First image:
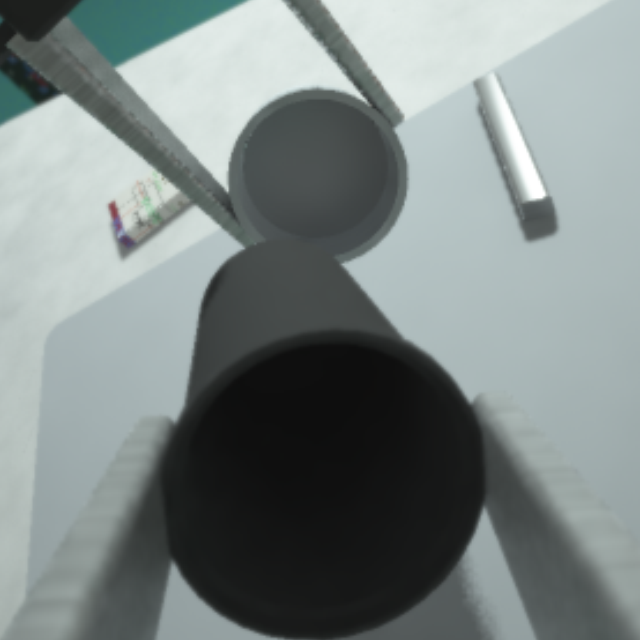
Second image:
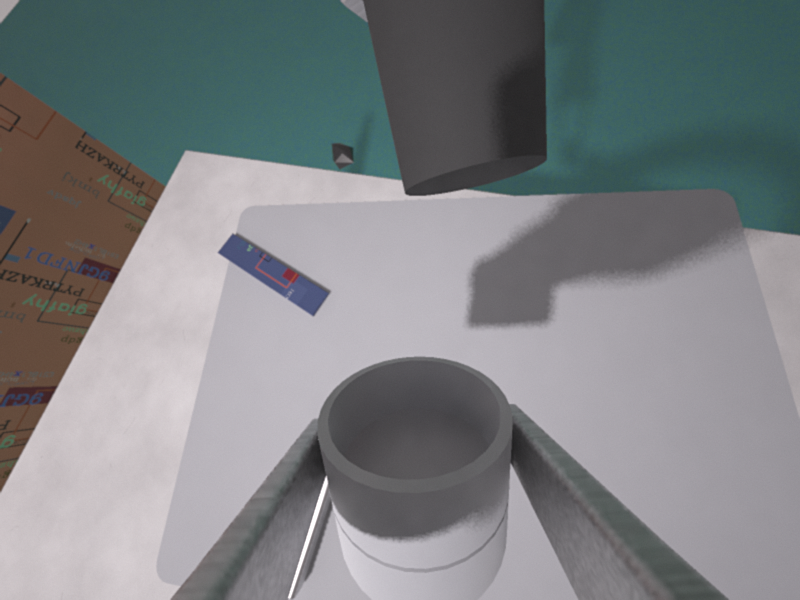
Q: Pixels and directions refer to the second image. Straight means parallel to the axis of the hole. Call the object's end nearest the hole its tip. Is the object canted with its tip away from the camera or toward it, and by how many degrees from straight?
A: Tip toward the camera, 4°

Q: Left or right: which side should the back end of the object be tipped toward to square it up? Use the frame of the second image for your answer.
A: Right

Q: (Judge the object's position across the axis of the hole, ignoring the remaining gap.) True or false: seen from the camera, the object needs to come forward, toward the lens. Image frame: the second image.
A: True

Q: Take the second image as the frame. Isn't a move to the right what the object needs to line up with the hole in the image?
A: No

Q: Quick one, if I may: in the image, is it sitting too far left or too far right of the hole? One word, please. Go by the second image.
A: right

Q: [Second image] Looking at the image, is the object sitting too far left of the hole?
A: No
